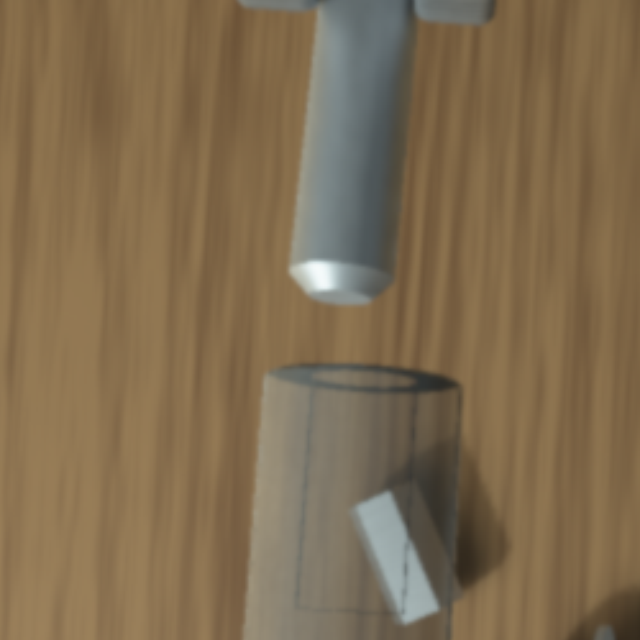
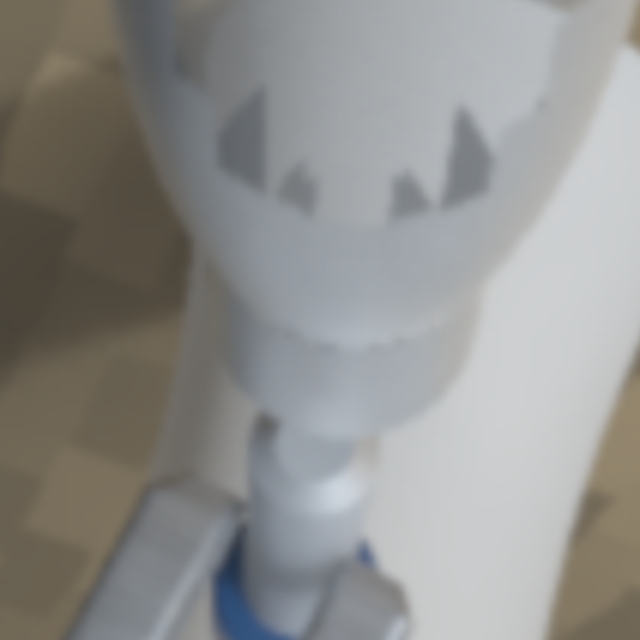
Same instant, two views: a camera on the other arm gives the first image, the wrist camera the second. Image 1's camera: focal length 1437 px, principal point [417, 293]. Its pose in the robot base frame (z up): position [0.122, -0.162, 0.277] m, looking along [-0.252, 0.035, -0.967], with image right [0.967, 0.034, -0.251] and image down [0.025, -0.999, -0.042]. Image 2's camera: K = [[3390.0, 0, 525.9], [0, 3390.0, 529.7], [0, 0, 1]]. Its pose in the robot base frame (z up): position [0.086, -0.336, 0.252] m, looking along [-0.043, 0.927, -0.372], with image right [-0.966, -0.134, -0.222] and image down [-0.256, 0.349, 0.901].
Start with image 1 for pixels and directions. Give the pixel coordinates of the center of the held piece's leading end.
[364, 379]
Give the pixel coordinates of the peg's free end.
[339, 297]
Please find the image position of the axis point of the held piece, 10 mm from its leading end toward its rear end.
[356, 513]
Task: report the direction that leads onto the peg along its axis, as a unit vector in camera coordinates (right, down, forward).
[0.09, -0.97, 0.24]
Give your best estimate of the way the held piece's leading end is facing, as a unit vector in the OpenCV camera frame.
[0.06, -0.98, 0.21]
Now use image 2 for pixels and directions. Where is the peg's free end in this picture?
[315, 444]
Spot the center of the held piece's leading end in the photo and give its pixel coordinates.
[344, 307]
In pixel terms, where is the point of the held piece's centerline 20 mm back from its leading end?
[352, 202]
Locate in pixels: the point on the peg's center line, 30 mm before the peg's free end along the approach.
[330, 331]
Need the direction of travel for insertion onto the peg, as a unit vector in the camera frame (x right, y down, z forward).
[-0.08, 0.15, 0.98]
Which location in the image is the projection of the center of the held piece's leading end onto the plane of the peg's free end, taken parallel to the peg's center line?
[342, 325]
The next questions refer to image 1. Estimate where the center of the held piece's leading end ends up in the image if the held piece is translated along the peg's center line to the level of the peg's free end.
[370, 320]
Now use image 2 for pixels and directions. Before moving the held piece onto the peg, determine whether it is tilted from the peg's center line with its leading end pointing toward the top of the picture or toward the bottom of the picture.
Down
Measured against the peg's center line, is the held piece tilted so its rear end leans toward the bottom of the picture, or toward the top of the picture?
Up
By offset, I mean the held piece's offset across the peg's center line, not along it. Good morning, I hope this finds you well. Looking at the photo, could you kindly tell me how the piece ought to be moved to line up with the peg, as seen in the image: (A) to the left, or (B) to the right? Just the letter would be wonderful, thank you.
A
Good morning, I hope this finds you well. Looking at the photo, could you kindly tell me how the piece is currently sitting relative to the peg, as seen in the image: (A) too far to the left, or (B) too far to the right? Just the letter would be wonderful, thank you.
B
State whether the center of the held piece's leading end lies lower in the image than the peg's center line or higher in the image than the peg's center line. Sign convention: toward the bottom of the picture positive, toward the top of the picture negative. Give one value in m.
-0.007
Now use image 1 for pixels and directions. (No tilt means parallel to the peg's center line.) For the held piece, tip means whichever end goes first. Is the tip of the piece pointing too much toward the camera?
Yes
